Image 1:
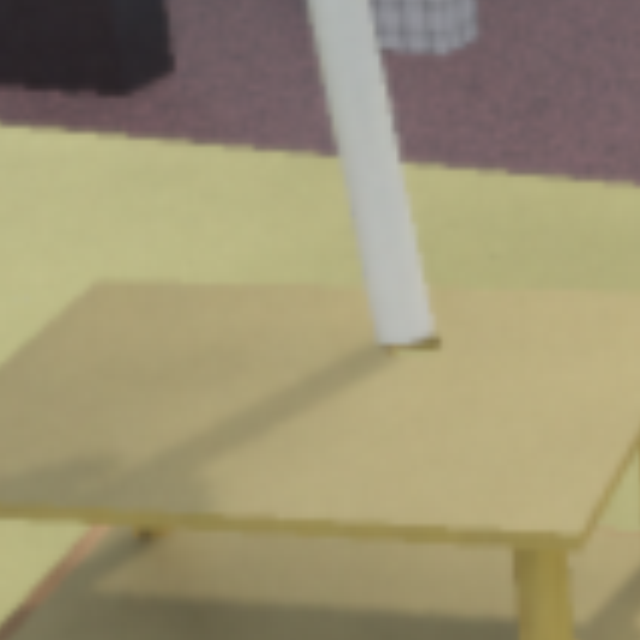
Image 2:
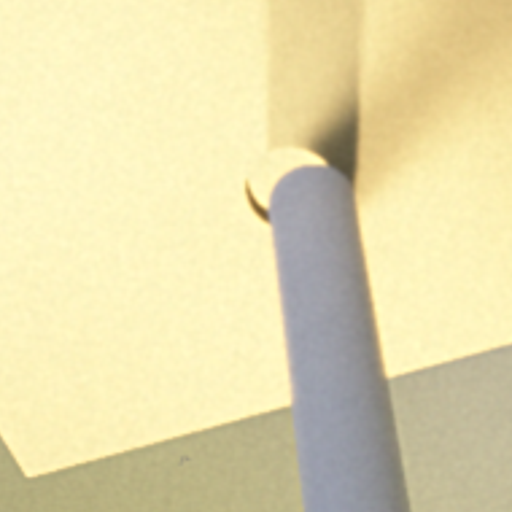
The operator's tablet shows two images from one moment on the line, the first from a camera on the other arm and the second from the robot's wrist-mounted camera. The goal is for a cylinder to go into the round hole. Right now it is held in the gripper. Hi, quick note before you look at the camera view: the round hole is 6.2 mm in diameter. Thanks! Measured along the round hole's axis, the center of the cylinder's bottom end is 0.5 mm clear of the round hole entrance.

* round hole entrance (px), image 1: (412, 344)
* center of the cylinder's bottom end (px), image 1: (404, 335)
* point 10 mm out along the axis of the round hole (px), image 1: (402, 254)
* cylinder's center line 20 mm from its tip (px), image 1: (367, 150)
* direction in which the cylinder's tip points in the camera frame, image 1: [0.20, 0.94, 0.27]
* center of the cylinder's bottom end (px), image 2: (312, 204)
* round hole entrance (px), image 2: (290, 190)
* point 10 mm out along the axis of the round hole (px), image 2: (282, 274)
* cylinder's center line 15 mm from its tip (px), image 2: (331, 338)
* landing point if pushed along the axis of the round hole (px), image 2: (312, 200)
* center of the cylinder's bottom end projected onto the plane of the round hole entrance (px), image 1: (405, 340)
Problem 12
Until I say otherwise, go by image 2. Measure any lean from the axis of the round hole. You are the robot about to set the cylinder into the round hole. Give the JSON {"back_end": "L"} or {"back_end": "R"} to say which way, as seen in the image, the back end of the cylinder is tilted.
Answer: {"back_end": "R"}
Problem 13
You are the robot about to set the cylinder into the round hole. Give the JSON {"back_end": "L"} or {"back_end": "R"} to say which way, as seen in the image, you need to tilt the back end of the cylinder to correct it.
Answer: {"back_end": "L"}
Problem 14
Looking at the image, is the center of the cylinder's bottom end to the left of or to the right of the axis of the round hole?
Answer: right
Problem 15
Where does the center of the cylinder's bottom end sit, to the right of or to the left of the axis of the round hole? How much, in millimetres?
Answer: 2 mm right
